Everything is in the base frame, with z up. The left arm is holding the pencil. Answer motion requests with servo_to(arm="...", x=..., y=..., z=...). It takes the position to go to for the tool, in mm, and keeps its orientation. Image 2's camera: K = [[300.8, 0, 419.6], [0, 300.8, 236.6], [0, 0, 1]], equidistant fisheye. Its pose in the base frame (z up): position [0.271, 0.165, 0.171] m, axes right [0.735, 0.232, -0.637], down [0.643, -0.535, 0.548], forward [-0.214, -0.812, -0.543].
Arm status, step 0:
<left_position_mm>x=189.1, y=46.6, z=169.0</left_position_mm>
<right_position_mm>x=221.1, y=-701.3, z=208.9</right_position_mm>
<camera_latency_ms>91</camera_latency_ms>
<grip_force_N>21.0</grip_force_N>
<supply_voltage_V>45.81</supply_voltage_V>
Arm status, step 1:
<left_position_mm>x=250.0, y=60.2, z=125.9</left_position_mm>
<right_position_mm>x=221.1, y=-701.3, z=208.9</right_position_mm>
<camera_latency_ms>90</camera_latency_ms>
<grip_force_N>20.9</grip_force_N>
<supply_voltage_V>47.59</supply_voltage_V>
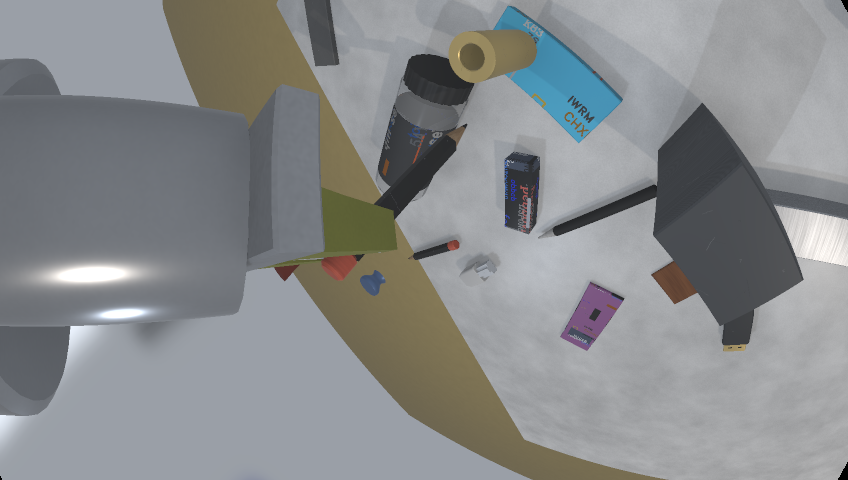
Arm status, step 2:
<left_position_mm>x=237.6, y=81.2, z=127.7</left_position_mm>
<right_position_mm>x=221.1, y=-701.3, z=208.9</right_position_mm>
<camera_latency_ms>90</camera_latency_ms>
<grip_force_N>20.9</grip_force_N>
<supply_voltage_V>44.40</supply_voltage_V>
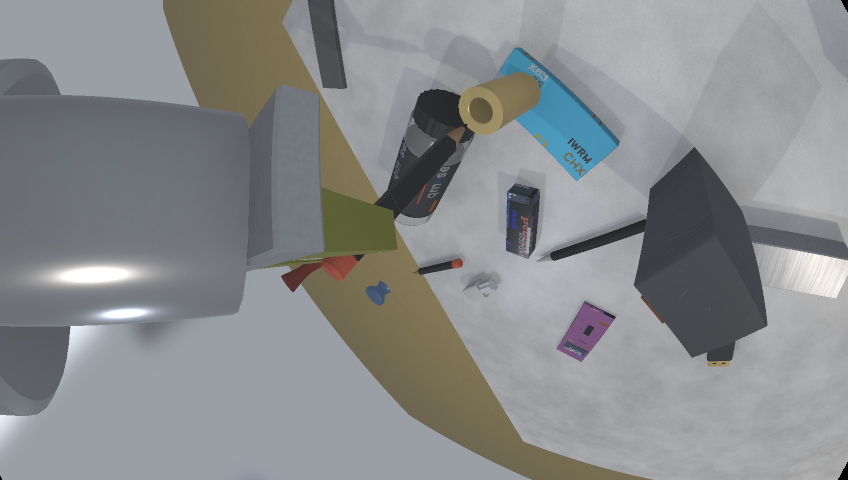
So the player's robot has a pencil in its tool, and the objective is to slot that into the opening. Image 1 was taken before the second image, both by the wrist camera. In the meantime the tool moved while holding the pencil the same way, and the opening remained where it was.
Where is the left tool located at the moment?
x=237.6, y=81.2, z=127.7
